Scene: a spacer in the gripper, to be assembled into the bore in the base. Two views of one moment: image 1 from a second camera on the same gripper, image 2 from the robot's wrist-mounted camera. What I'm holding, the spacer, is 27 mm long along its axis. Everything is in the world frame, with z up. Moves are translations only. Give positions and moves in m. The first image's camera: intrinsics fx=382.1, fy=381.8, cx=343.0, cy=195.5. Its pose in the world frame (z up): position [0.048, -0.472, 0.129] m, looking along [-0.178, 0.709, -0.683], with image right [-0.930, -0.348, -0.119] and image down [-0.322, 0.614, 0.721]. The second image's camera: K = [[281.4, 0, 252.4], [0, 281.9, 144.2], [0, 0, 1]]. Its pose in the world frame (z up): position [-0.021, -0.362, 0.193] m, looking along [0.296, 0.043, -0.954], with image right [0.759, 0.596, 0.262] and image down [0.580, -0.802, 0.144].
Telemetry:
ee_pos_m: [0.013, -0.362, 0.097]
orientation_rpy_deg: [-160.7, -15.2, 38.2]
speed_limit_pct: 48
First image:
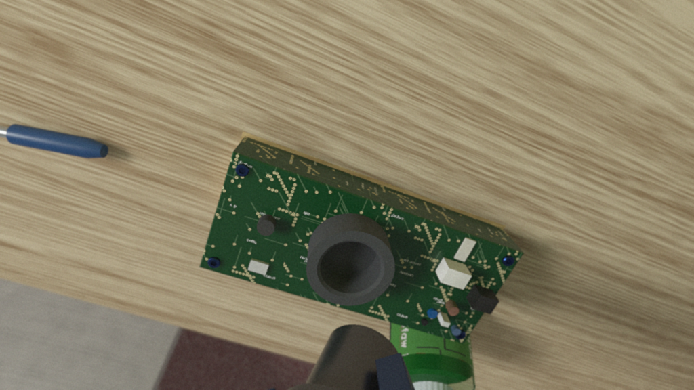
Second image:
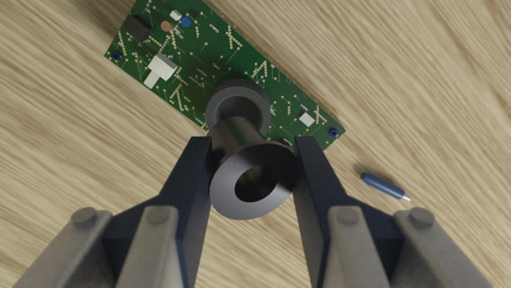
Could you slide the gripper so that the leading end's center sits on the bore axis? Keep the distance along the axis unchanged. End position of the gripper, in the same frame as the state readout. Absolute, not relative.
[0.016, -0.366, 0.095]
